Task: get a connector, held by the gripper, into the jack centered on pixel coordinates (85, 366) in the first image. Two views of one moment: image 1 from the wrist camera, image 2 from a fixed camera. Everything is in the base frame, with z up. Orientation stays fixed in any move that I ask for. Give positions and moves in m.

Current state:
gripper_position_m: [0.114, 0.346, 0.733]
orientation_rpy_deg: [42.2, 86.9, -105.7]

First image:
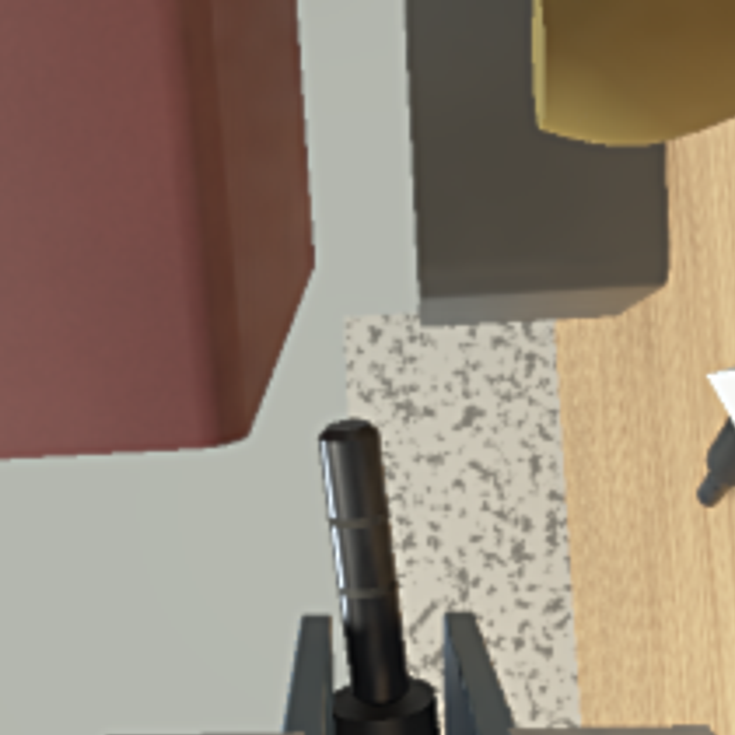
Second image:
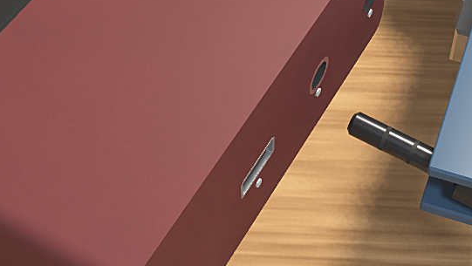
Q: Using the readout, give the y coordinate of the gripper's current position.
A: 0.346 m
